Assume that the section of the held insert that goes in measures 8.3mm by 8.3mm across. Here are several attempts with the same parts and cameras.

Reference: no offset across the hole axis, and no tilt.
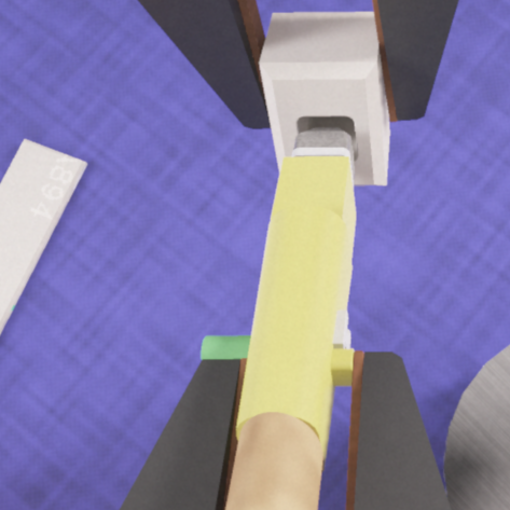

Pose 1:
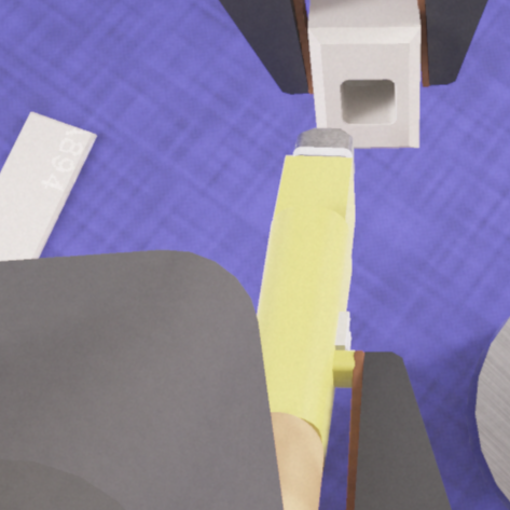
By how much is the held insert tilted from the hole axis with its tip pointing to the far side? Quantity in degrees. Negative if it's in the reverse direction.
0

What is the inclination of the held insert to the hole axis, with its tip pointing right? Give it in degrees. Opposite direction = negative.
4

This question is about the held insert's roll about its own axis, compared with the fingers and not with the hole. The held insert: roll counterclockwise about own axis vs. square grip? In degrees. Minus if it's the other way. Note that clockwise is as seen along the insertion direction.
-3

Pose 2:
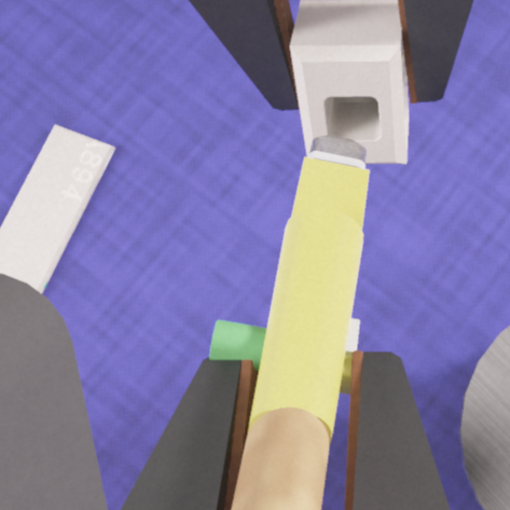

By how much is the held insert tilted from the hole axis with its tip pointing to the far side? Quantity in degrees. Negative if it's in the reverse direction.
2

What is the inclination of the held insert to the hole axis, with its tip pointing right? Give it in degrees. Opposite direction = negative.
1

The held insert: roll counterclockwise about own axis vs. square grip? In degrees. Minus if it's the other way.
-15

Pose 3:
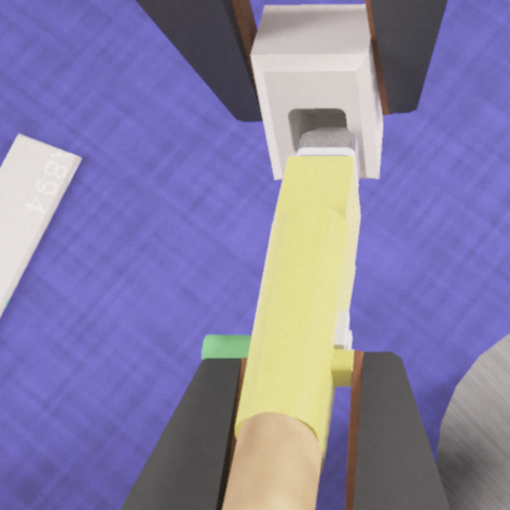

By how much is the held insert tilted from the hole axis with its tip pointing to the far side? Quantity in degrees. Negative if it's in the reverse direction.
0

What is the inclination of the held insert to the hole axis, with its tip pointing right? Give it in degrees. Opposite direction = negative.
1

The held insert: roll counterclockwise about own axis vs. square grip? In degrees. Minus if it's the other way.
0

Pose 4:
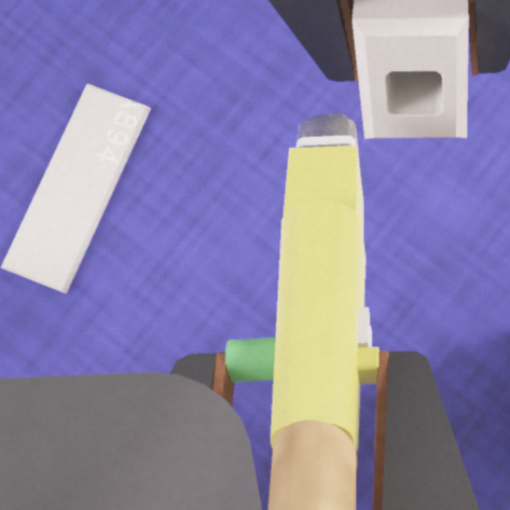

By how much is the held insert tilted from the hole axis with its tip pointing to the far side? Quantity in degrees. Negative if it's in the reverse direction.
1

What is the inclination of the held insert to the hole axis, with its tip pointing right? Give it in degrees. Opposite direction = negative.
-3

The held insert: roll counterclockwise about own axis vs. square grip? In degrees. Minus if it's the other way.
0

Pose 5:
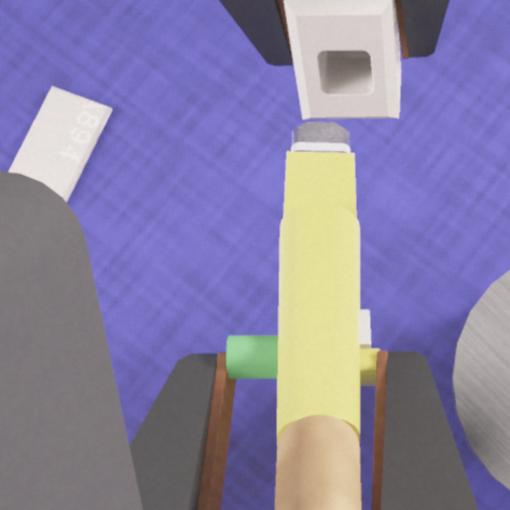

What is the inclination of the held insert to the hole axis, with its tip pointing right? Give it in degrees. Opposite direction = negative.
-5

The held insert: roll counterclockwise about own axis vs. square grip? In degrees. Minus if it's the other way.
-7

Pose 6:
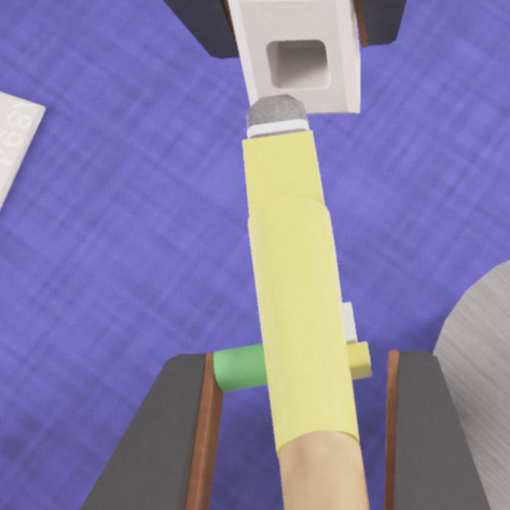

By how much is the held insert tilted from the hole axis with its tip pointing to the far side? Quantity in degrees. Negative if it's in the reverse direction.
-5

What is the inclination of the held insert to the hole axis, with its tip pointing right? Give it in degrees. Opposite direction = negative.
-9

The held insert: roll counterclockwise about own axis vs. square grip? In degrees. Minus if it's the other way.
-1

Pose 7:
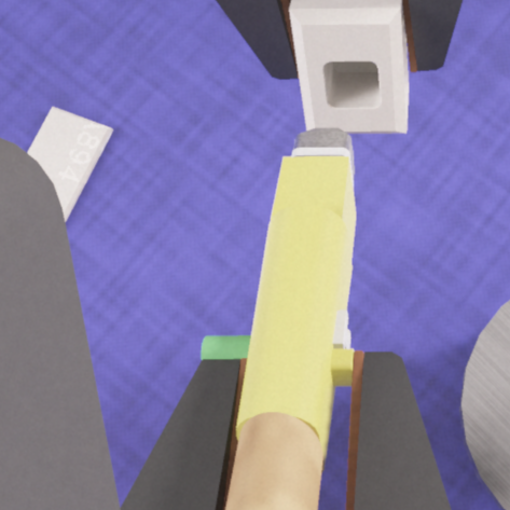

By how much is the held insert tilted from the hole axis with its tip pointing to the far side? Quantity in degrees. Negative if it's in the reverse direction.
-1

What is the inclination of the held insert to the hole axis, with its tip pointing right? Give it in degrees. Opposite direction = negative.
0

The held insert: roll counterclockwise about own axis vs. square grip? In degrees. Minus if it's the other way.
0
